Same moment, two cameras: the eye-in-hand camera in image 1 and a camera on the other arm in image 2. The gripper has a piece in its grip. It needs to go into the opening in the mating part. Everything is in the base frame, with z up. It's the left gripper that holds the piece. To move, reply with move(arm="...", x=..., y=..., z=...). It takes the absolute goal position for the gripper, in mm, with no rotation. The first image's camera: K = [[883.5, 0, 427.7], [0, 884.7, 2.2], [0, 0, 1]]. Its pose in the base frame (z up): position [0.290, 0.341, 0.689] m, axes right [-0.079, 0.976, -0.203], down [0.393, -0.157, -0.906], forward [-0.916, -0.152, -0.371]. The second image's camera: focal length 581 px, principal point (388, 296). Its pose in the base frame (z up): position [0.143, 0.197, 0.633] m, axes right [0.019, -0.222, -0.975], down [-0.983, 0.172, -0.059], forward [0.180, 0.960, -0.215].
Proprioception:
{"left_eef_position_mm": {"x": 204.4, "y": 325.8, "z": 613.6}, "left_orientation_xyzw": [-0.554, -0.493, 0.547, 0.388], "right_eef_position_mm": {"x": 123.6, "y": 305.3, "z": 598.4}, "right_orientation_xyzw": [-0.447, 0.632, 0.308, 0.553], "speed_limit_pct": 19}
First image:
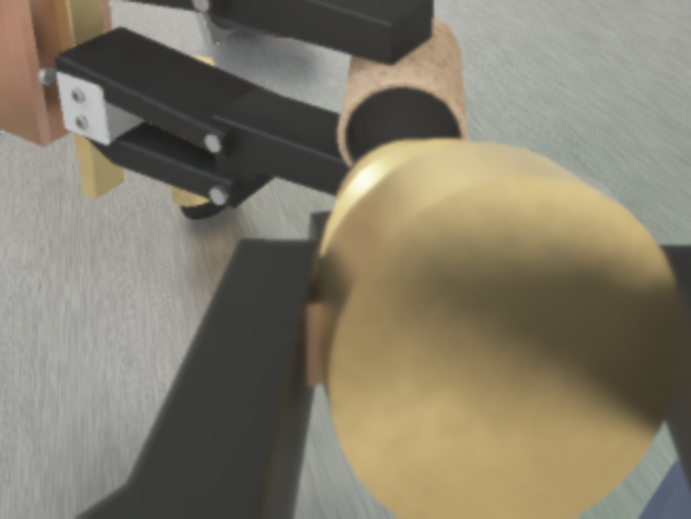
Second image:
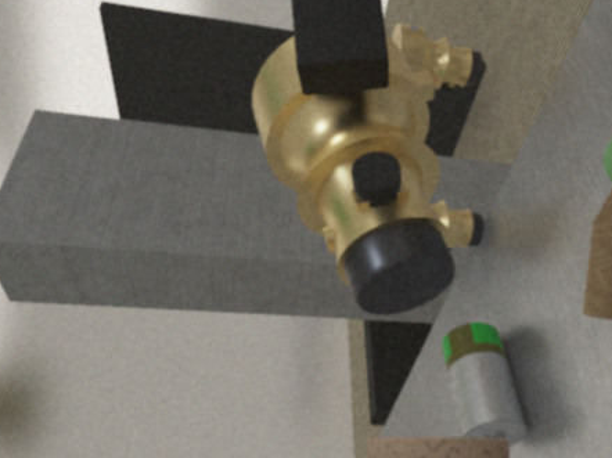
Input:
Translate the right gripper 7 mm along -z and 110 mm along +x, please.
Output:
move(arm="right", x=233.6, y=305.3, z=591.4)
